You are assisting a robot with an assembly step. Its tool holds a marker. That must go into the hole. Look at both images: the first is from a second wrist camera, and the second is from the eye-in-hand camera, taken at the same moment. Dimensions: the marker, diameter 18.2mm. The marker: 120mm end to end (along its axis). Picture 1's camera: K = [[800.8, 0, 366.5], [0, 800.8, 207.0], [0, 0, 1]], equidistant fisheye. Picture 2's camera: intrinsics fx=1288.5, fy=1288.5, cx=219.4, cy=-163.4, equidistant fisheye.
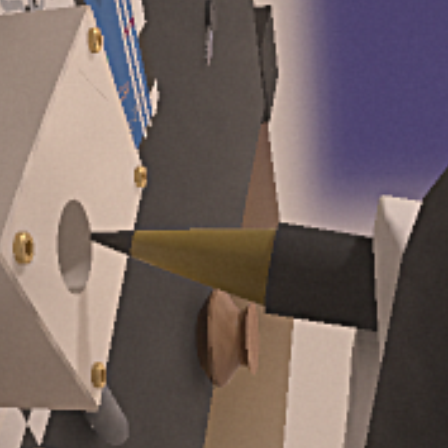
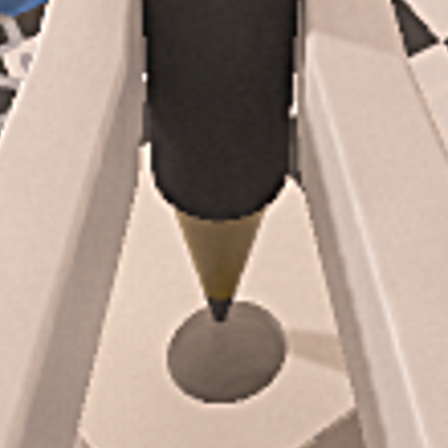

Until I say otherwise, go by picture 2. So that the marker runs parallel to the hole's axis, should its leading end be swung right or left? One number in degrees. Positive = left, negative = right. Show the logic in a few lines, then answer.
Leading end at (219, 318)
50 mm back along its center line: (219, 103)
If it were straight, that would be at (138, 110)
The difference has a component of 77.9 px right
At about 7.92 px/mm, that's 77.9 / 7.92 = 9.8 mm
Its tail end leans asin(9.8 / 50) = 11° that way, so its leading end points left
Answer: -11
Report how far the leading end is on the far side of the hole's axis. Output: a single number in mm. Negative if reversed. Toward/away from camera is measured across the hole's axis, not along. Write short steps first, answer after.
Picture 2: leading end at (219, 318), hole at (226, 351)
Picture 1: leading end at (91, 236), hole at (75, 247)
Let g be the gap along the axis, d the offset away from picture 2's camera, and s the offset to the right in picture 2
s ≈ 0.9 mm
In picture 2 it looks 5.2 mm out along the axis: 0.54 g + 0.84 d = 5.2
In picture 1 it looks 3.2 mm out along the axis: 0.93 g + 0.31 d + 0.21 s = 3.2
Solving: g = 1.5 mm, d = 5.2 mm
Answer: 5.2
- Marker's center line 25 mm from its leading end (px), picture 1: (210, 257)
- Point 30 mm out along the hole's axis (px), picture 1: (223, 243)
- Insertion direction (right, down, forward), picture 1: [-1.00, 0.04, 0.02]
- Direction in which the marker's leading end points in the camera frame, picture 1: [-0.99, -0.16, -0.04]
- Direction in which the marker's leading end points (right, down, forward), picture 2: [0.00, 0.81, 0.58]
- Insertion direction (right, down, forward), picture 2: [0.20, 0.79, 0.58]
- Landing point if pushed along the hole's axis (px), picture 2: (222, 323)
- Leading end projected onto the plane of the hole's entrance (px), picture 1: (83, 236)
